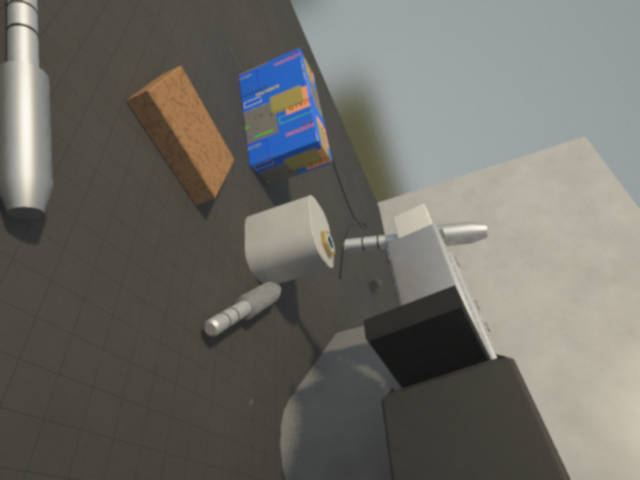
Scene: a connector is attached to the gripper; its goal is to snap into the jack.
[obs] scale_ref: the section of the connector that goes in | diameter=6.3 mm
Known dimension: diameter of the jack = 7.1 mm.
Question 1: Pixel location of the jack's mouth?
(330, 242)
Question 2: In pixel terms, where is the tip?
(344, 245)
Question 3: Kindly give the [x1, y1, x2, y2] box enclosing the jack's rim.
[327, 235, 332, 249]
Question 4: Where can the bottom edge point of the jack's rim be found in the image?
(332, 249)
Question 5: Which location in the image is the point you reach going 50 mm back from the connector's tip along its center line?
(448, 234)
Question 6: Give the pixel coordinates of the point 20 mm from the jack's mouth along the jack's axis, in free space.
(367, 231)
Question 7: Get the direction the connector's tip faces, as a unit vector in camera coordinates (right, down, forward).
[-0.96, 0.11, 0.25]
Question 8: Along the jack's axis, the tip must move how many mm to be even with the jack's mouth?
6.9 mm
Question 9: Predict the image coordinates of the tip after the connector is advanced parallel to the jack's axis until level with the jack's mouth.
(331, 249)
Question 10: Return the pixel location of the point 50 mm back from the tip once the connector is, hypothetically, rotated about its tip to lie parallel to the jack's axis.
(444, 216)
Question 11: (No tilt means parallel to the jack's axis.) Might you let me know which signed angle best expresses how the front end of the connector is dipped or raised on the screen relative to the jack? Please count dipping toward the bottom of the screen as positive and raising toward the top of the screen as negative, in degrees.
-10.4°
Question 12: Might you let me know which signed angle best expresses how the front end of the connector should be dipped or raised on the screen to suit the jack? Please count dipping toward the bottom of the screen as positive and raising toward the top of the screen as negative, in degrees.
+10.4°
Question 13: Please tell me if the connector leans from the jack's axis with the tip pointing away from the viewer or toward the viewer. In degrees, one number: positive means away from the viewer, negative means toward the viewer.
0.0
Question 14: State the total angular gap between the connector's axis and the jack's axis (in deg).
10.4°
